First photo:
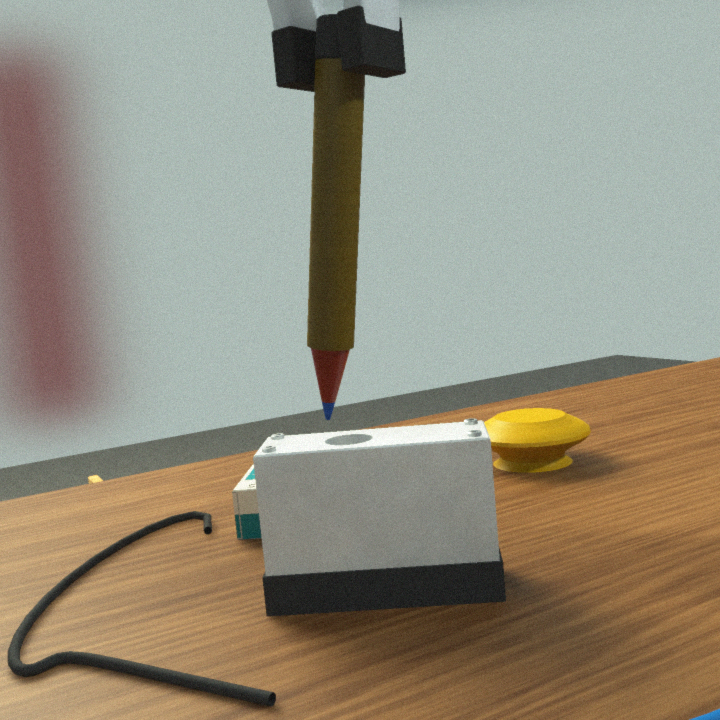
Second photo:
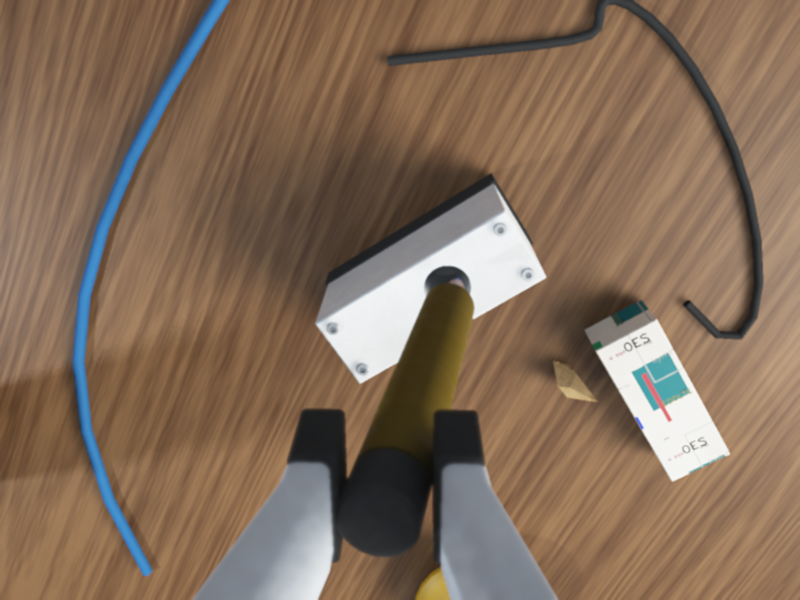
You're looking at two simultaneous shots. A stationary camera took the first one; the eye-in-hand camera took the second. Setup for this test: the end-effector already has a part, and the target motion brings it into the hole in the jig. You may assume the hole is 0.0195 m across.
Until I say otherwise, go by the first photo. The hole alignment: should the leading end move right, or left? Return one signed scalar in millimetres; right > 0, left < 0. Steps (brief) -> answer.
Leading end at [327, 419], hole at [348, 439]
Gap along the axis ≈ 9.6 mm
Pushed straight in, it lands at [330, 443]
Its miss has a component of 18.9 px left
Scale that way ≈ 2.53 px/mm
Offset = 18.9 / 2.53 = 7.5 mm
Final answer: 7.5
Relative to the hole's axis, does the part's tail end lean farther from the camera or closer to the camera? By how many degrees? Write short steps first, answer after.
If it were straight, the part would be seen about 79° from end-on
It's seen about 74° from end-on
Its tail end leans 79 - 74 = 5° closer to the camera, so its leading end points farther from the camera
Final answer: Closer, 5°
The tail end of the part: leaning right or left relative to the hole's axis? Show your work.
Leading end at [327, 419]
50 mm back along its center line: [332, 292]
If it were straight, that would be at [315, 292]
The difference has a component of 16.8 px right
At about 2.61 px/mm, that's 16.8 / 2.61 = 6.4 mm
Its tail end leans asin(6.4 / 50) = 7° that way, so its leading end points left
Final answer: Right
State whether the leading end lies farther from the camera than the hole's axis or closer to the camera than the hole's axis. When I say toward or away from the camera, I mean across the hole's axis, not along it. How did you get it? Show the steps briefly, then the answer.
The first photo: leading end at [327, 419], hole at [348, 439]
The second photo: leading end at [458, 279], hole at [447, 288]
Let g be the gap along the axis, d the offset away from the first photo's camera, and s the offset to the right in the first photo
s ≈ -7.5 mm
In the first photo it looks 8.6 mm out along the axis: 0.98 g + 0.21 d = 8.6
In the second photo it looks -3.0 mm out along the axis: 0.35 g + 0.79 d + 0.5 s = -3.0
Solving: g = 9.5 mm, d = -3.2 mm
Final answer: Closer
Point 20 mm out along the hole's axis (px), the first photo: [344, 389]
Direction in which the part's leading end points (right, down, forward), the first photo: [-0.04, 0.98, 0.21]
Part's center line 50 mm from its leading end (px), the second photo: [441, 330]
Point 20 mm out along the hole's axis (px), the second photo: [449, 306]
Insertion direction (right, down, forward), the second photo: [0.02, -0.35, 0.94]
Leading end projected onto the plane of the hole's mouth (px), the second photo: [457, 271]
